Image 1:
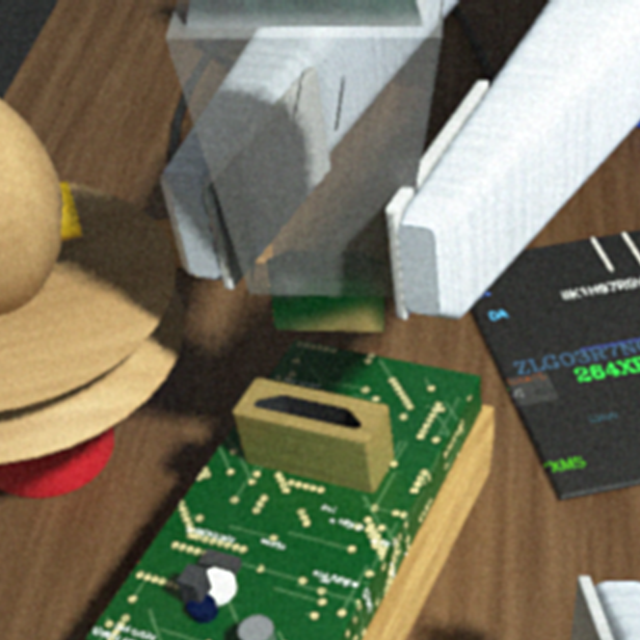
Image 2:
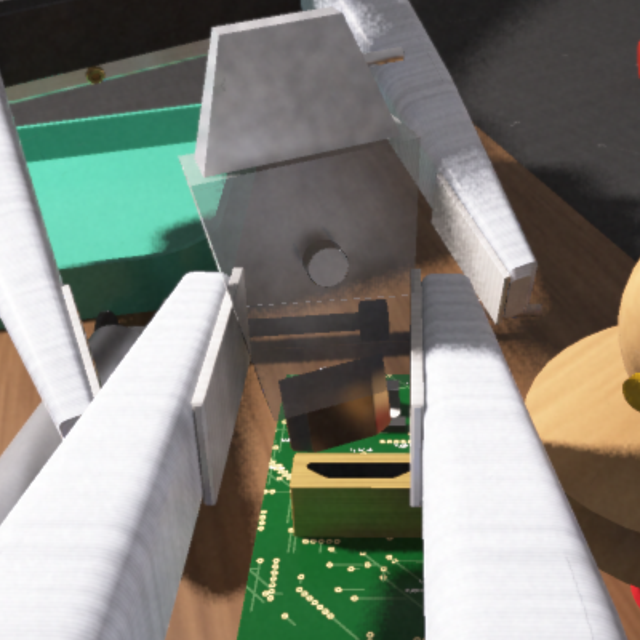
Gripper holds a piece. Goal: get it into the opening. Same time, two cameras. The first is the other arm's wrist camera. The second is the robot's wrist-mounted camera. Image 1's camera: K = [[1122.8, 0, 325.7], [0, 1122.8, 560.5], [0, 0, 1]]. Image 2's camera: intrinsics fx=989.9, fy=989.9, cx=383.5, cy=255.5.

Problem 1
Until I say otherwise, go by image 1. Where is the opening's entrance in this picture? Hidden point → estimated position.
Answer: [309, 409]

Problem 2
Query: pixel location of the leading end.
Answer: [330, 325]

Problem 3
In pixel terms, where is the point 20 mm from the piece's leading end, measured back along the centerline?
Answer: [321, 202]

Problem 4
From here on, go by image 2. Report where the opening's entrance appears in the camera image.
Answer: [361, 470]

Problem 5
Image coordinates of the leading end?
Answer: [343, 440]

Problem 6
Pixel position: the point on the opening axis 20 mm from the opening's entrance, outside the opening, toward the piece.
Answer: [357, 361]

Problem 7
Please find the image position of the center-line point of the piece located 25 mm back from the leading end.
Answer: [319, 285]

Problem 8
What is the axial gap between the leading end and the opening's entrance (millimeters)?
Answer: 11

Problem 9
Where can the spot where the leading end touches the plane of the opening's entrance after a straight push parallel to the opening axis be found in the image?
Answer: [346, 497]

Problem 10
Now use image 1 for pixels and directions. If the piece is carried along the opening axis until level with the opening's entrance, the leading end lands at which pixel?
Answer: [339, 384]

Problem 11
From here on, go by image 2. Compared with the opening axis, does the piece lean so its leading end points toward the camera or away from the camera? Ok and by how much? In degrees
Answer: 3° toward

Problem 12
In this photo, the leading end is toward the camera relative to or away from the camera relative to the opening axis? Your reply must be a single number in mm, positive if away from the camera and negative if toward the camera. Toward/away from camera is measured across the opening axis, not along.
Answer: -6

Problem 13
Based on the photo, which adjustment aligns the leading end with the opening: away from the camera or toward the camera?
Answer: away

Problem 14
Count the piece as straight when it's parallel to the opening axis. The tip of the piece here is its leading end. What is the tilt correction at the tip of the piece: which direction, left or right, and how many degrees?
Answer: Left, 6°

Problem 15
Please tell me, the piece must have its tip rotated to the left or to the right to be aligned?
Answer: To the left.

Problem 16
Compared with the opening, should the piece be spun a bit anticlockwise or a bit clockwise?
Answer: clockwise

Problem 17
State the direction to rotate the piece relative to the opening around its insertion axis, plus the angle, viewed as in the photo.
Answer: clockwise, 19°

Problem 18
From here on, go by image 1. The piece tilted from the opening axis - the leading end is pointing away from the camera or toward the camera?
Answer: away
